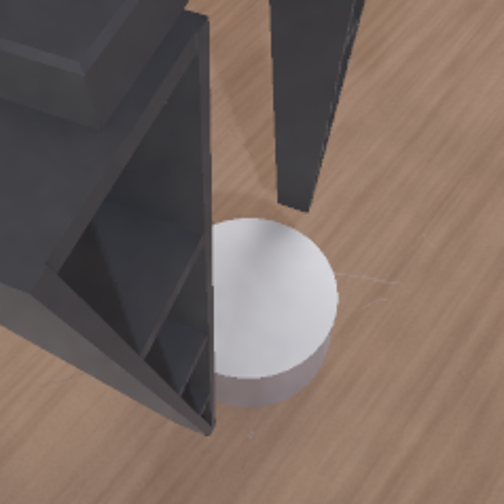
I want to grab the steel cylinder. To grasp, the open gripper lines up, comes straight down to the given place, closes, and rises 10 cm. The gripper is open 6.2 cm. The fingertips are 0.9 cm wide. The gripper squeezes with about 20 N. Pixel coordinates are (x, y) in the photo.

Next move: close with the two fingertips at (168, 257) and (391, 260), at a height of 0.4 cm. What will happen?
A finger catches its edge, and pushes it aside.
